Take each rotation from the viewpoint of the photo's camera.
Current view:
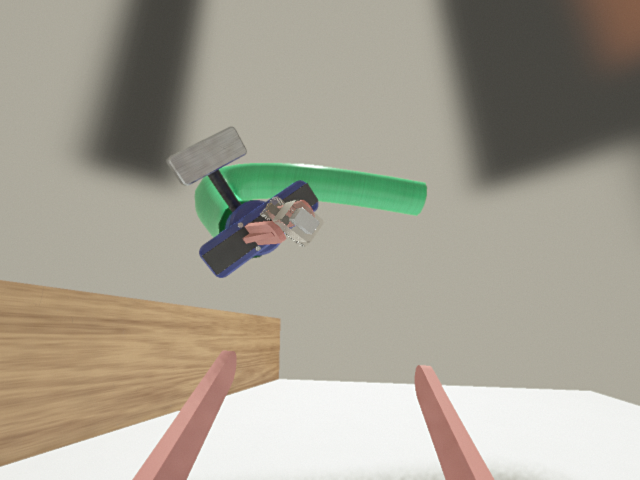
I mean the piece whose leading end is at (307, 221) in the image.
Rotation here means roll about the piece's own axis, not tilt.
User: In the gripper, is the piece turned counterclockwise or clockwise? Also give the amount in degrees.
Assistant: 18 degrees counterclockwise
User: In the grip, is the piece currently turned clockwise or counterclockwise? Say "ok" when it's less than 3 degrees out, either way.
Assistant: Counterclockwise
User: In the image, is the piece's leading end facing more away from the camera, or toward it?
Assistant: Toward
